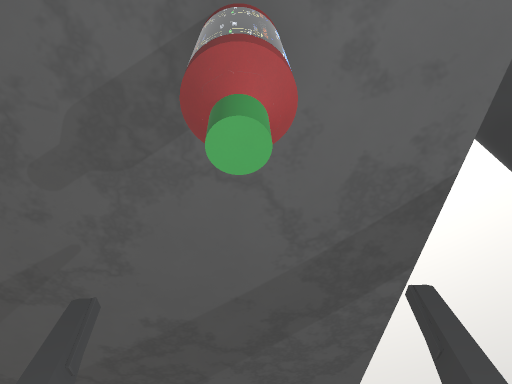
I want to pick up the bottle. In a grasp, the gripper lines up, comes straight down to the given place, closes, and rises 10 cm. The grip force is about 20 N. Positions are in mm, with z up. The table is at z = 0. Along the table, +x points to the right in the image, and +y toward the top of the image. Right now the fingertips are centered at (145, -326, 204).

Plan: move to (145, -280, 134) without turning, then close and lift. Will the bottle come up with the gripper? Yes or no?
No
